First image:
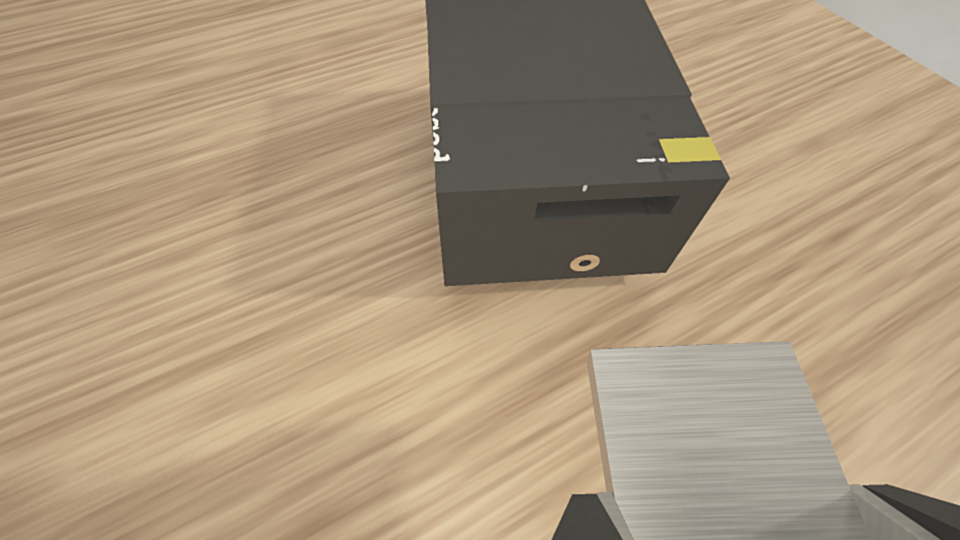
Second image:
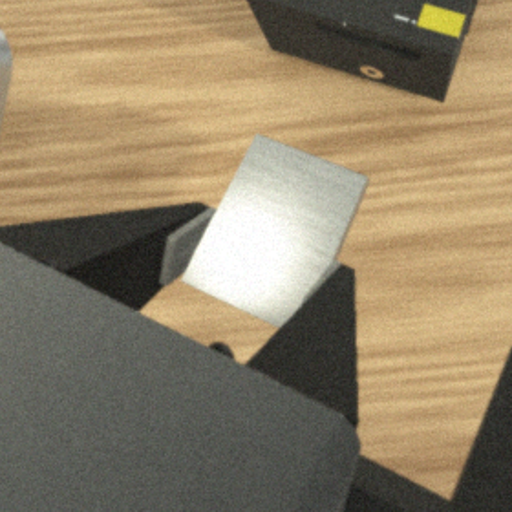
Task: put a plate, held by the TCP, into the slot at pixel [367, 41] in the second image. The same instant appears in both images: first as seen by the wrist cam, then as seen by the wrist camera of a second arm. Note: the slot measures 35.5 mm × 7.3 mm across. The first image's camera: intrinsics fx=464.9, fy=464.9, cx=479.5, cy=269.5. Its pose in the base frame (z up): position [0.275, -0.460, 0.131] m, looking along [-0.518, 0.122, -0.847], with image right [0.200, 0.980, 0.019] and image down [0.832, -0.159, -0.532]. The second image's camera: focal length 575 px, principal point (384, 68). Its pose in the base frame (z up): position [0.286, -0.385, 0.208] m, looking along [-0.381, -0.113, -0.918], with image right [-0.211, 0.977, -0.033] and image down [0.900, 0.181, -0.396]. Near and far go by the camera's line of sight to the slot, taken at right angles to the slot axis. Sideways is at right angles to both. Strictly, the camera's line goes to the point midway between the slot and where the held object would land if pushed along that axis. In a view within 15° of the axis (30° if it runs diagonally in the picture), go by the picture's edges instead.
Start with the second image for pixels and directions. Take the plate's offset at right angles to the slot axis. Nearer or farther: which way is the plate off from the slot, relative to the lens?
Nearer

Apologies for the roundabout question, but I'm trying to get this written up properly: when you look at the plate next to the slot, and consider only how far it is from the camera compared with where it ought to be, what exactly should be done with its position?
Move it farther from the camera

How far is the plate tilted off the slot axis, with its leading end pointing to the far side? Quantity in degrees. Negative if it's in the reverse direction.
-1

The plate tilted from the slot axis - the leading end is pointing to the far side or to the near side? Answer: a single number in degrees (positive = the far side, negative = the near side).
-1

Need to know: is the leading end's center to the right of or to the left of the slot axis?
Left

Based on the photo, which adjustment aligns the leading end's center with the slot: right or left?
Right

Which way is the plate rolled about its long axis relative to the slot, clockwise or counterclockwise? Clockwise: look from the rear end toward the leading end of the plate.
Counterclockwise

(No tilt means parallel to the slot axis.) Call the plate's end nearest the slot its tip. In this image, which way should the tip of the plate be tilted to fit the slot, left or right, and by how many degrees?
Left, 3 degrees

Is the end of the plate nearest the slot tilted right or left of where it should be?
right
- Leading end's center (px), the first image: (684, 350)
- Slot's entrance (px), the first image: (606, 208)
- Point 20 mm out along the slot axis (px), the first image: (625, 276)
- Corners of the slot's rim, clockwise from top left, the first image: (537, 202), (680, 195), (669, 214), (533, 221)
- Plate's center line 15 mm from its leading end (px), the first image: (709, 439)
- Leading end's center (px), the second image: (312, 156)
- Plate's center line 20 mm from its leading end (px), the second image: (280, 226)
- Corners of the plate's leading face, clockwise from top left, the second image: (256, 133), (367, 176), (370, 181), (262, 138)
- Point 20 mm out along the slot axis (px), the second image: (345, 97)
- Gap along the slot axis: 43.6 mm
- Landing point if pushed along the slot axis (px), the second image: (366, 22)
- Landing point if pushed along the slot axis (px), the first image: (623, 169)

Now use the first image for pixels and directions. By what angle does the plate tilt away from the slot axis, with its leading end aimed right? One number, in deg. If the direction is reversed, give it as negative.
3

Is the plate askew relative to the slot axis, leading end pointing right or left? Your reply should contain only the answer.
Right
